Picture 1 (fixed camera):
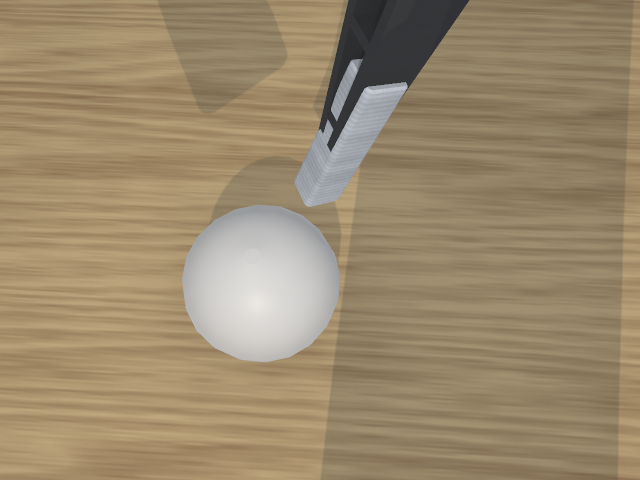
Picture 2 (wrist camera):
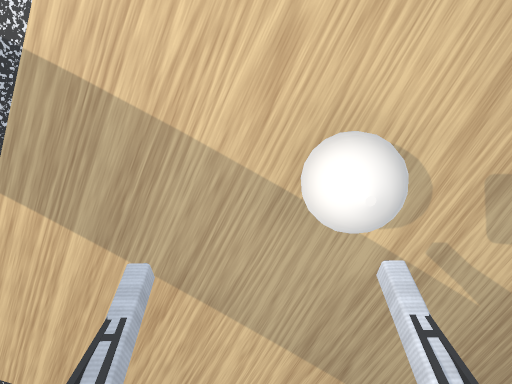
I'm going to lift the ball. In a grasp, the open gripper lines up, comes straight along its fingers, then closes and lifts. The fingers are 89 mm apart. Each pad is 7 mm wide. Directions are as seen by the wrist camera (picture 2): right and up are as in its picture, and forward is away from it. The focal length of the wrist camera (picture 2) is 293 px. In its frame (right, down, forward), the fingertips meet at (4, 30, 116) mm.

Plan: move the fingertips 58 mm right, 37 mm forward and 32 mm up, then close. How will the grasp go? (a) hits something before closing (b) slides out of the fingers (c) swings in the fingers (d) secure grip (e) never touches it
d

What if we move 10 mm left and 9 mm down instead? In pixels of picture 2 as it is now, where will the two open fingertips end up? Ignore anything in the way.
(126, 292) and (352, 289)

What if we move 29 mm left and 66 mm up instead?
(80, 101) and (306, 99)

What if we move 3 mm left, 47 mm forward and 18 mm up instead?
(177, 214) and (337, 212)
